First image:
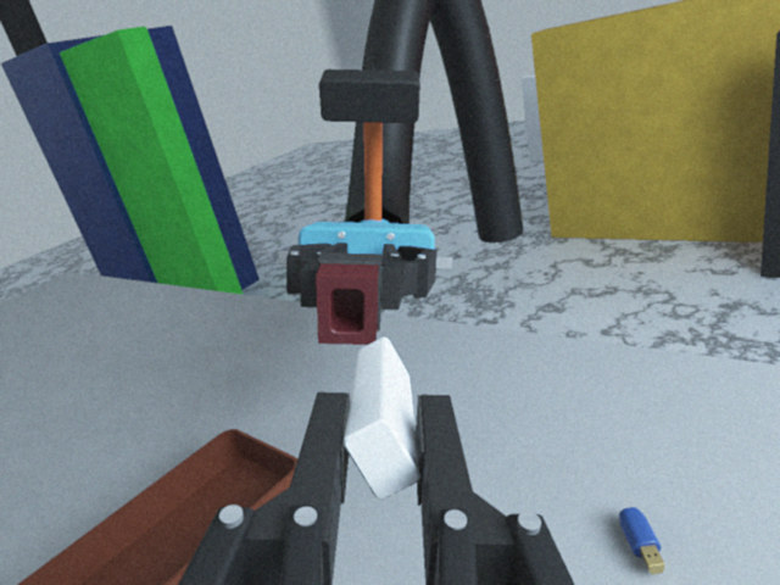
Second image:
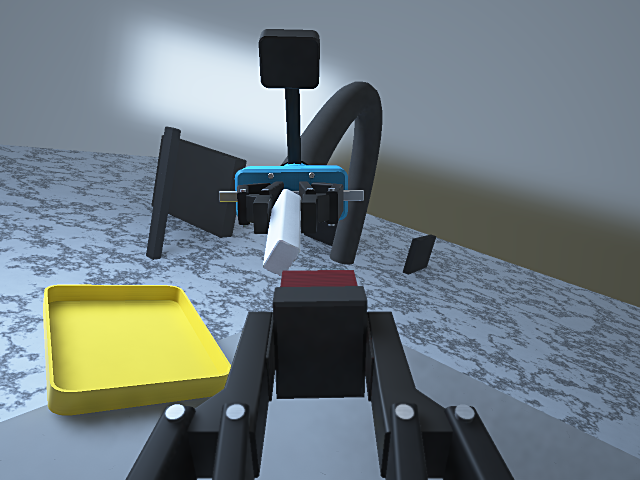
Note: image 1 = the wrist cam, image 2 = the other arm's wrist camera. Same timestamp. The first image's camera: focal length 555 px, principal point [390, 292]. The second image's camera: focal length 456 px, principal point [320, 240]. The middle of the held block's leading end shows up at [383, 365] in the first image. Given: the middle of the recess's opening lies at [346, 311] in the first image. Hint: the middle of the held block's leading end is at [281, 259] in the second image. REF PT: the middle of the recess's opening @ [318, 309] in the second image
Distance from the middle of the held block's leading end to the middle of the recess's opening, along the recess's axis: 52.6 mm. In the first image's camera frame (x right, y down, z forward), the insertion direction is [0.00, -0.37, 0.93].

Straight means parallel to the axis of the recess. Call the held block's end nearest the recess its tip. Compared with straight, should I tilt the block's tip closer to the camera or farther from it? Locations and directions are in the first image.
Closer to the camera.
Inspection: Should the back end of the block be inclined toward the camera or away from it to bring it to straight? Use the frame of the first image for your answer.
The back end should be inclined 10° away from the camera.
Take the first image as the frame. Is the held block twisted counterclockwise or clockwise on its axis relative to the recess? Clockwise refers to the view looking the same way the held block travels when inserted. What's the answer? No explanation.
counterclockwise
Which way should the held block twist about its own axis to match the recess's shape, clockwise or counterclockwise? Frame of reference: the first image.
clockwise
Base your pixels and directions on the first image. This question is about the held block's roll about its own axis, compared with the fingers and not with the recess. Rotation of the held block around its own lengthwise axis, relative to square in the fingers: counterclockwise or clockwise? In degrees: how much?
30° counterclockwise
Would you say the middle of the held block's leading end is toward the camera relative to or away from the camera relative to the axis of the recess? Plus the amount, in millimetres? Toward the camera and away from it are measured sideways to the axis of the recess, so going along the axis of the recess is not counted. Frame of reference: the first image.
3.5 mm toward
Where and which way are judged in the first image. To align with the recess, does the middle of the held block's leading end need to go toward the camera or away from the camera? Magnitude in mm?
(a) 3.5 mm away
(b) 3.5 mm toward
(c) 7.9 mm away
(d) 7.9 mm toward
a
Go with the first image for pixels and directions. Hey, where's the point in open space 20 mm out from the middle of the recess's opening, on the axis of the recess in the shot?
[343, 330]
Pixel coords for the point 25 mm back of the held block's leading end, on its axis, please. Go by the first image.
[383, 390]
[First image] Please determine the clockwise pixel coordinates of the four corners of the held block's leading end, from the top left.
[357, 351], [385, 337], [408, 378], [381, 392]
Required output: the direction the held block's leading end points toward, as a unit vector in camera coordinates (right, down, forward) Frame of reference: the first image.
[-0.01, -0.21, 0.98]
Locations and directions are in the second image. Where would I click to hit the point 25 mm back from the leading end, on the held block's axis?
[283, 236]
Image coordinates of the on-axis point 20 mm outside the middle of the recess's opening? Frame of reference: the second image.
[317, 289]
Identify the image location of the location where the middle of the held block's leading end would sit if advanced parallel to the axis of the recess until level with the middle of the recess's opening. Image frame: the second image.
[274, 306]
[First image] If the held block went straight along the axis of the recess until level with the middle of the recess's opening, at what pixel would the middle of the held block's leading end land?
[385, 308]
